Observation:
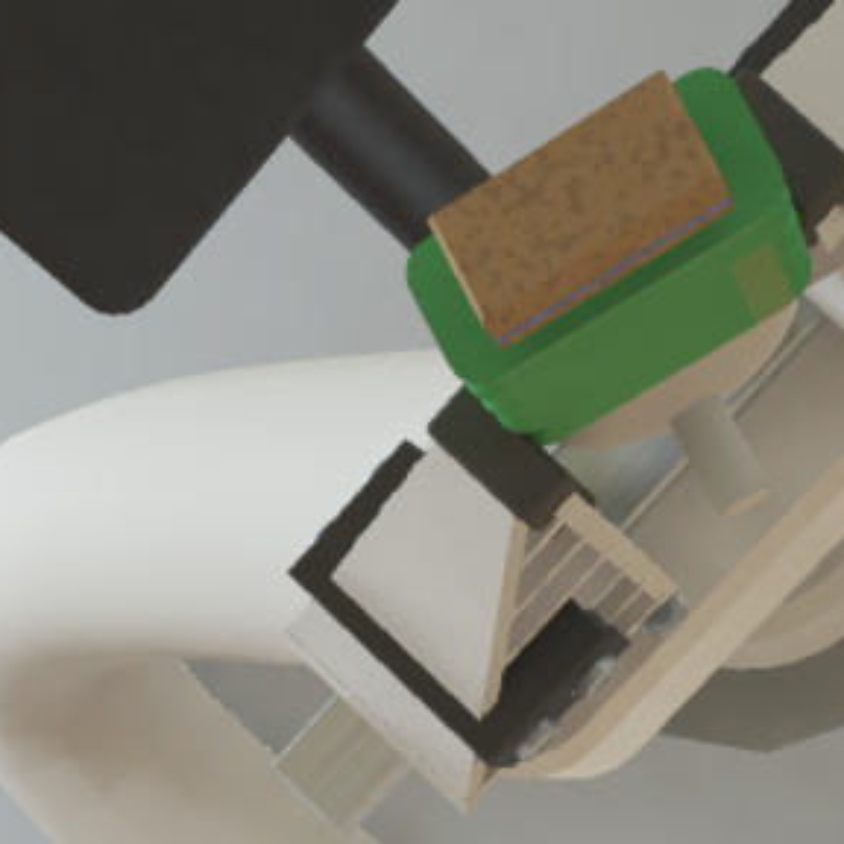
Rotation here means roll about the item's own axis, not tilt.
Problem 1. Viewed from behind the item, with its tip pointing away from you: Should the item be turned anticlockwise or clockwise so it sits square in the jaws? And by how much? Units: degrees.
Clockwise, 18°
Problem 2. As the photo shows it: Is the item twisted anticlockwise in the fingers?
No
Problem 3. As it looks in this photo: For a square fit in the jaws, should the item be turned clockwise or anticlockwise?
Anticlockwise
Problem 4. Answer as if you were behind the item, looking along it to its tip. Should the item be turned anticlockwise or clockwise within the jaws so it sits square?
Clockwise
